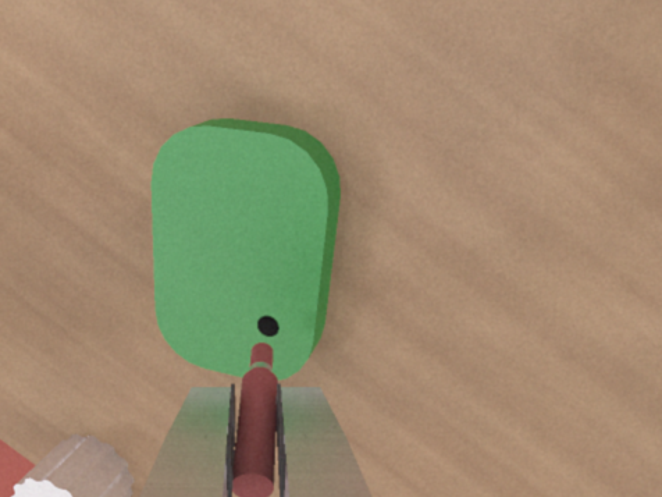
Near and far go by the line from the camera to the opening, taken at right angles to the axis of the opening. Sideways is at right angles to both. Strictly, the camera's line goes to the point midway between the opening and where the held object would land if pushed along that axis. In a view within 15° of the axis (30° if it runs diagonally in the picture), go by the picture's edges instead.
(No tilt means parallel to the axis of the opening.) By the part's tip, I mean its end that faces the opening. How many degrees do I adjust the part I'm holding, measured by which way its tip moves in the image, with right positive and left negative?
20.5°
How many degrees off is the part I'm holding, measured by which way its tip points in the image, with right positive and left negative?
-20.5°
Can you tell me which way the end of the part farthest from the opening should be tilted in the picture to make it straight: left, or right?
Left
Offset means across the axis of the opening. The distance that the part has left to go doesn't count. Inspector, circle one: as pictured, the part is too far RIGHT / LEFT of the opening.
Right
